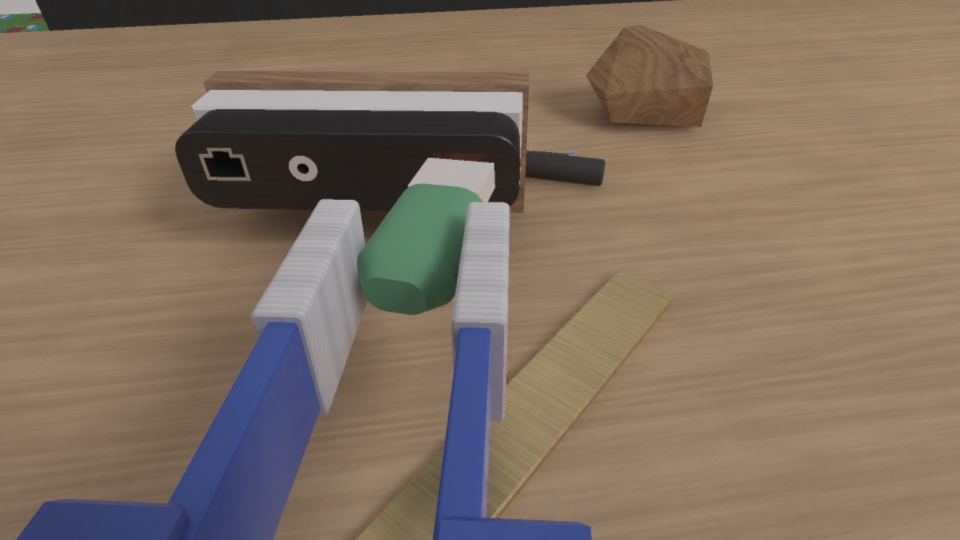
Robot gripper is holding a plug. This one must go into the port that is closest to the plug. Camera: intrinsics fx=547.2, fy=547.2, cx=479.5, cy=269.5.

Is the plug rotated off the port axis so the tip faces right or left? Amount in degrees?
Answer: right, 12 degrees

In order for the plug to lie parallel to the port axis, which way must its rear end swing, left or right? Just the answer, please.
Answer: right

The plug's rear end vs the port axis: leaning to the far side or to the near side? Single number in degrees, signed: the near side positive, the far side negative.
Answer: -2

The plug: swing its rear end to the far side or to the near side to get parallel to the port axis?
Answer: near side

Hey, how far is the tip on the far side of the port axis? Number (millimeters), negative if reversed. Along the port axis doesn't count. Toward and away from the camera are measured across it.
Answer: -14

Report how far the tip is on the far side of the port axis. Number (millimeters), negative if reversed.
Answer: -14

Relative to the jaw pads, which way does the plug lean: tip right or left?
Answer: right

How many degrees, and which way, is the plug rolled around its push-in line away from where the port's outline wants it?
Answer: 2° counterclockwise.

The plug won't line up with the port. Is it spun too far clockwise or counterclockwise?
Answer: It's spun 2° too far counterclockwise.

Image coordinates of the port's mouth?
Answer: (462, 171)

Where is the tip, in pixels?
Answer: (462, 179)

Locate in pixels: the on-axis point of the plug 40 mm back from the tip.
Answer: (407, 274)

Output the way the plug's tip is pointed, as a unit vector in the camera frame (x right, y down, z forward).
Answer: [0.26, -0.61, 0.75]

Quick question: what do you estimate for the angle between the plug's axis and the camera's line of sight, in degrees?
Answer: 34 degrees

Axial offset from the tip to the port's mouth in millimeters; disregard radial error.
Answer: 30 mm

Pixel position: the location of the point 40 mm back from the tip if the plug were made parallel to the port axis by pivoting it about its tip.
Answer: (447, 277)

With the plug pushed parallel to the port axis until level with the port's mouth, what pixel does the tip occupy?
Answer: (469, 131)
